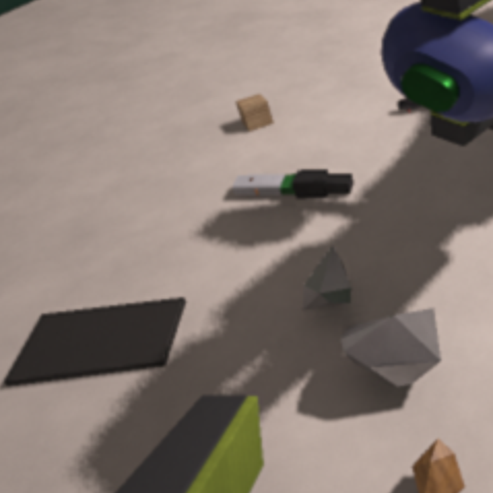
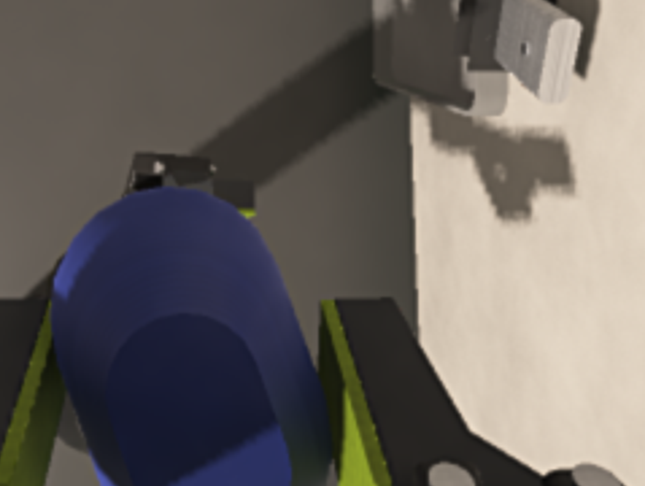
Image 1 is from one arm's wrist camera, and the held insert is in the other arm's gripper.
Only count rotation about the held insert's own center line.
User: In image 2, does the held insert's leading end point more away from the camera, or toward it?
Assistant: Away
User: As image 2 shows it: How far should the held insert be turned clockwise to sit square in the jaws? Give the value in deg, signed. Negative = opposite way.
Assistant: 19.8
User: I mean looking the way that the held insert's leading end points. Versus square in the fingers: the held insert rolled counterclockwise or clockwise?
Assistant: Counterclockwise
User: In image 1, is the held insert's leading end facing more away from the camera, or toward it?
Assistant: Toward
